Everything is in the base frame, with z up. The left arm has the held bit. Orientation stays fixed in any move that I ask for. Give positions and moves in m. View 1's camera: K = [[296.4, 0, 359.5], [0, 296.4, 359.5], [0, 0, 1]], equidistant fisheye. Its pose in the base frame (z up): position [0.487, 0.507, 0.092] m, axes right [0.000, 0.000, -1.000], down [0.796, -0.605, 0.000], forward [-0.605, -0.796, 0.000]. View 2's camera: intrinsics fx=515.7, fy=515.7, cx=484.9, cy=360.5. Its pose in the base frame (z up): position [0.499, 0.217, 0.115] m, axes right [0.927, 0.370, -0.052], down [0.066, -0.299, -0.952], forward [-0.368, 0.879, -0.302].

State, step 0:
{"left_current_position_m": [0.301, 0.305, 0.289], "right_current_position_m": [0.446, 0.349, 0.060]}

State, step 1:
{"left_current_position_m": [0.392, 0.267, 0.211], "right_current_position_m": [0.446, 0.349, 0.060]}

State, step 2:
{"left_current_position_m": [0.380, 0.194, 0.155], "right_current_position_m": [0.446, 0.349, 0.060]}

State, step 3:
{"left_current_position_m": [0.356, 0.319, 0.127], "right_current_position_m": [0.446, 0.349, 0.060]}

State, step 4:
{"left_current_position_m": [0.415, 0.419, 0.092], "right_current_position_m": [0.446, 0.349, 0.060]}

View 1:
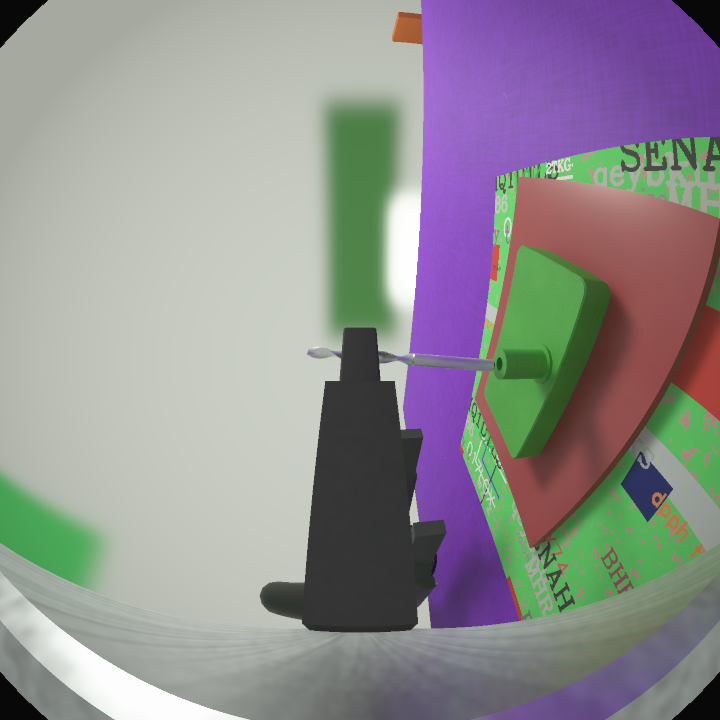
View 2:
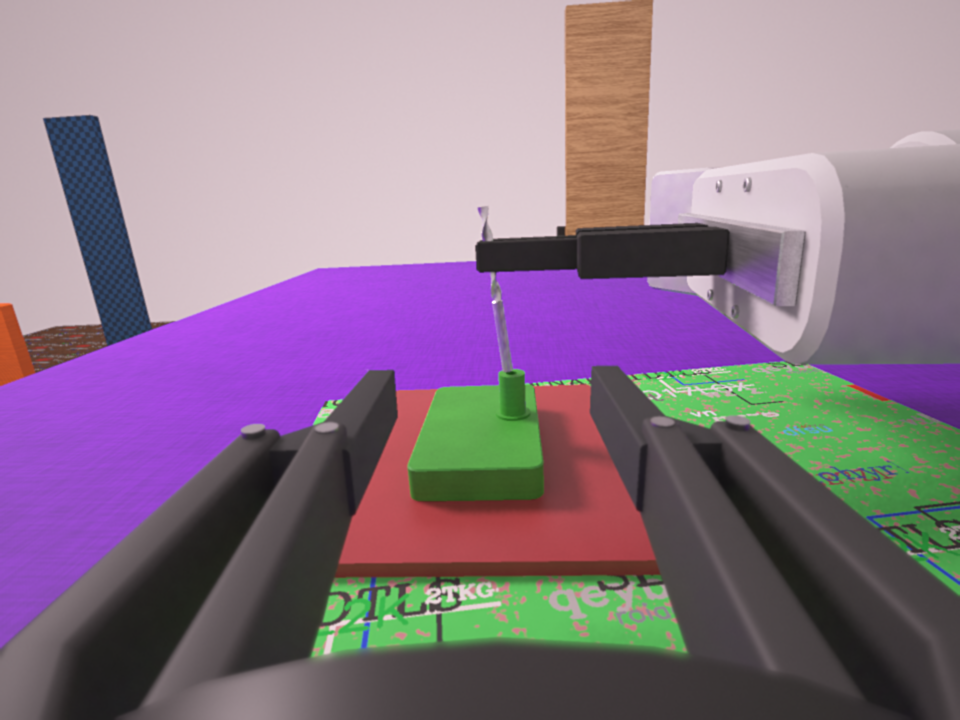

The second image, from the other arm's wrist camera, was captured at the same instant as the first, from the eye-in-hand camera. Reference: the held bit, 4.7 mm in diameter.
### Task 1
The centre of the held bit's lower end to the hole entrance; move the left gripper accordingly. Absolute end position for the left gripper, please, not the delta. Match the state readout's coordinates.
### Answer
[0.416, 0.421, 0.090]
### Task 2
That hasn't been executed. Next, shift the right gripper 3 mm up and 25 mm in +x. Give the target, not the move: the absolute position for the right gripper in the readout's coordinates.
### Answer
[0.471, 0.349, 0.063]
